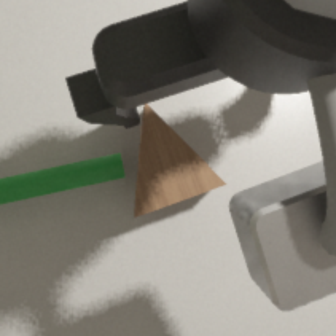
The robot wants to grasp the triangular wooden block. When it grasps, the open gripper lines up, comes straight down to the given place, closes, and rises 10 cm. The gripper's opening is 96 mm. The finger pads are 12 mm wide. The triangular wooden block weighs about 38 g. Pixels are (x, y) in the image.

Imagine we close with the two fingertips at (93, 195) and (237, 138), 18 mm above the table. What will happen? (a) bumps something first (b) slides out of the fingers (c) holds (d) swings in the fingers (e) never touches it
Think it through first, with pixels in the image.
Way in: clear.
The fingers overlap it by 18 mm from their tips.
Width at the pads: 41 mm
Once gripped, the pads press on it about 25° from head-on.
Weight: about 38 g
Center of mass: (166, 168), 1 mm horizontally from the middle of where it's gripped
The pads can hold that.
Answer: c
